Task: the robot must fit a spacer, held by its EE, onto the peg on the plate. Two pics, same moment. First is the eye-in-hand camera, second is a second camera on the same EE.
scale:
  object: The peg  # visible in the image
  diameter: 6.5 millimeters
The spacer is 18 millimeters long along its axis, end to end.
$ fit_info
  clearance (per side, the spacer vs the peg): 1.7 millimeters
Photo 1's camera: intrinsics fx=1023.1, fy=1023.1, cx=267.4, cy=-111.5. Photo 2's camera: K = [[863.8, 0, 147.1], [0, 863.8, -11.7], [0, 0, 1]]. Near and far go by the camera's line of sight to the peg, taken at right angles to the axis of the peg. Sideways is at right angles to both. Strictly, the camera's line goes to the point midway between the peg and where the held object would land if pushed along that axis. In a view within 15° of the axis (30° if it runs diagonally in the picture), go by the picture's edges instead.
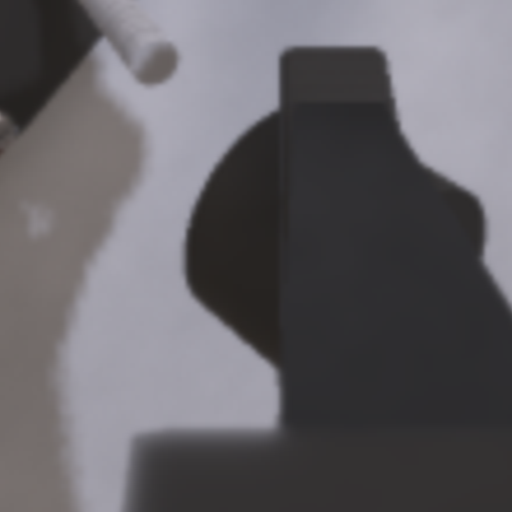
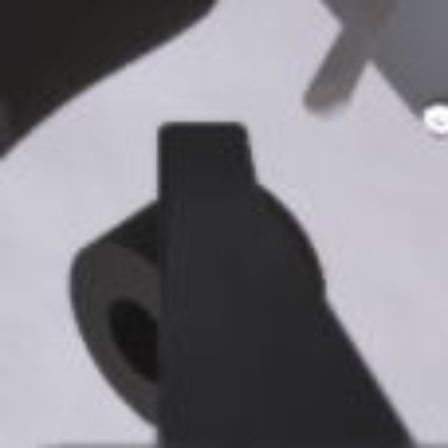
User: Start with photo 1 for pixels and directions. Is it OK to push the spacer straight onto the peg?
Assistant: No. Tilt the spacer's rear end 14° to the left and 12° nearer to the camera, pivoting on its leading end. Then push it straight on.
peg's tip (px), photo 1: [155, 63]
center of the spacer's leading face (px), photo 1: [268, 204]
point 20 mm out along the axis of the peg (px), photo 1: [215, 142]
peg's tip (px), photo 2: [323, 103]
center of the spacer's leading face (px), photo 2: [246, 255]
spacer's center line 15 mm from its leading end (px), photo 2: [161, 324]
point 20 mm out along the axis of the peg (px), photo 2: [282, 182]
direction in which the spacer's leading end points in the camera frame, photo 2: [0.69, -0.29, 0.66]
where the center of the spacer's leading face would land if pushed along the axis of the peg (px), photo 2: [323, 107]
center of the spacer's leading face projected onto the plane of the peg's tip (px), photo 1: [154, 57]
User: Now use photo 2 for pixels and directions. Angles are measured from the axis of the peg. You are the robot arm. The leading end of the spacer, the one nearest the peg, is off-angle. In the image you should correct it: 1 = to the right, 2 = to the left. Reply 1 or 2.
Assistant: 2
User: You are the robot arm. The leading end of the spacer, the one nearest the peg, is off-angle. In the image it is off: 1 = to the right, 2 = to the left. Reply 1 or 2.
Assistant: 1
